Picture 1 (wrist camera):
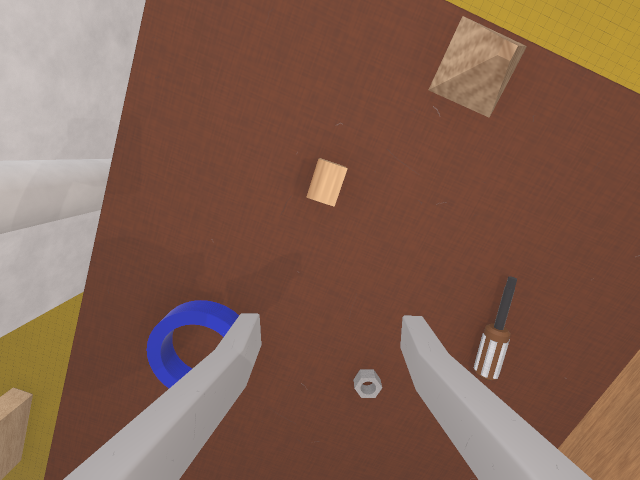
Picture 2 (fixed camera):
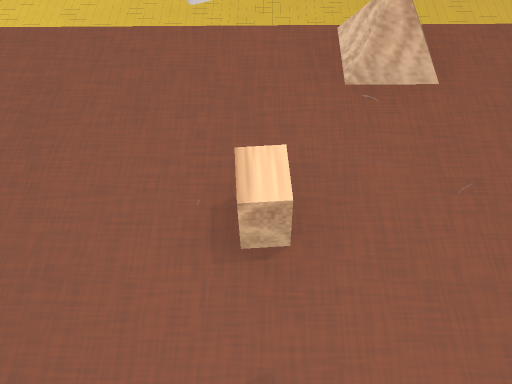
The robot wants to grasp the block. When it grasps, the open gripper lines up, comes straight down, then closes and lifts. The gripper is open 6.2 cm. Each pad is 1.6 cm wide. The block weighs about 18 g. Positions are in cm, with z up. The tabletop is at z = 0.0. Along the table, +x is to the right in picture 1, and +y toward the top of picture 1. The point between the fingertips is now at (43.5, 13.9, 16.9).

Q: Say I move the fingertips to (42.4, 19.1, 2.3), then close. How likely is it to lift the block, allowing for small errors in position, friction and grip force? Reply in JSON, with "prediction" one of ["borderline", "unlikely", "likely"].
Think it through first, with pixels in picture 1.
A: Open fingertips: (282, 182) and (355, 182)
Their height above the table: 2.3 cm
Way in: clear.
The fingers overlap it by 1.5 cm from their tips.
Width at the pads: 2.7 cm
Once gripped, the pads press on it head-on.
Weight: about 18 g
Center of mass: (326, 181), 0.0 cm horizontally from the middle of where it's gripped
The pads can hold that.
Answer: {"prediction": "likely"}
